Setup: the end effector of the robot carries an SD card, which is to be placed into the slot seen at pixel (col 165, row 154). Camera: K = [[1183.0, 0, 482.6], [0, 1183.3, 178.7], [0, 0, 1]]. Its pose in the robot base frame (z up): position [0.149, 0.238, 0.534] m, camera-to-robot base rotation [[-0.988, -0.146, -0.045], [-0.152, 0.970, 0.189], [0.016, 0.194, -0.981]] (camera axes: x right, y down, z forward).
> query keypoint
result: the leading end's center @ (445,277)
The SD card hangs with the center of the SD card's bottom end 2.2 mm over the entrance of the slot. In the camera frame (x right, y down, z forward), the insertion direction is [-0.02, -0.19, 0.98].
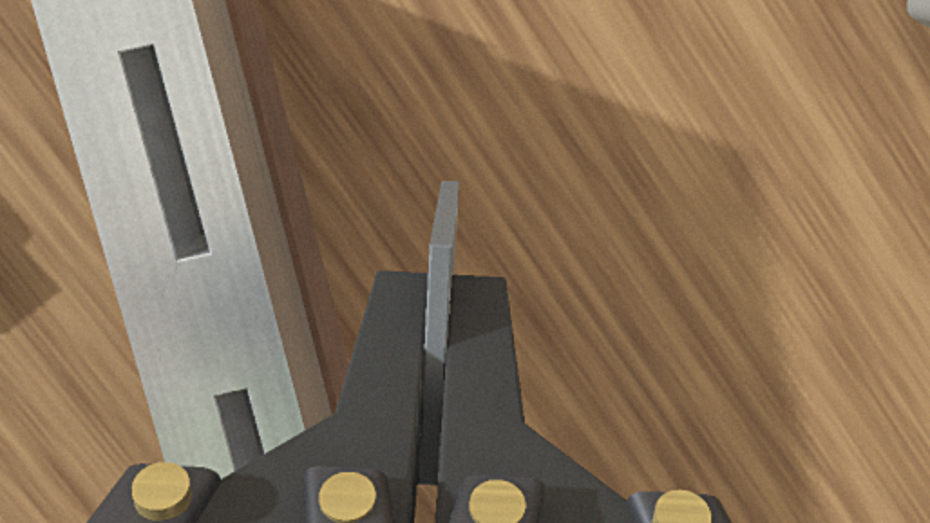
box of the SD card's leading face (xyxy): [431, 180, 459, 372]
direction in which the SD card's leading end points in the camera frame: [0.00, -0.19, 0.98]
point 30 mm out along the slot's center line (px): (87,209)
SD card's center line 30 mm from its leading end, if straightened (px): (440,363)
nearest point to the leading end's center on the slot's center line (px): (160,157)
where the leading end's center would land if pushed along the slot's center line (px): (445,272)
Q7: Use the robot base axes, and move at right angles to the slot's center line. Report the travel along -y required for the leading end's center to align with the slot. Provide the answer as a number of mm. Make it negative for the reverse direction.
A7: +9.6
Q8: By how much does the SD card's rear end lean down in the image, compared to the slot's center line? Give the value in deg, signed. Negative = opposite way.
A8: 0
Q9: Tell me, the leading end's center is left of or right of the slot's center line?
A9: right
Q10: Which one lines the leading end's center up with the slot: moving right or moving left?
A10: left
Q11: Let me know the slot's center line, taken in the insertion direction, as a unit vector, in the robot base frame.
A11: [0.00, 0.00, -1.00]
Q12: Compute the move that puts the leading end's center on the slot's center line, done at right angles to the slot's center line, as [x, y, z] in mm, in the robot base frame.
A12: [35.4, -9.6, 0.0]
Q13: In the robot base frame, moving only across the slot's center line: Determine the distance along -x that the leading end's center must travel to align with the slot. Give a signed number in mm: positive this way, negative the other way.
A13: -35.4
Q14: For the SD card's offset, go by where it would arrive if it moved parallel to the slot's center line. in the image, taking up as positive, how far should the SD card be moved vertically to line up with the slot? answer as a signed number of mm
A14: +14.9 mm
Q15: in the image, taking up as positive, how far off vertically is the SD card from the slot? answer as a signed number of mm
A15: -14.9 mm
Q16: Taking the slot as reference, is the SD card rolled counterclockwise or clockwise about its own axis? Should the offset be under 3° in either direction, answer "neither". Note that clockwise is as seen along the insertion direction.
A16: clockwise
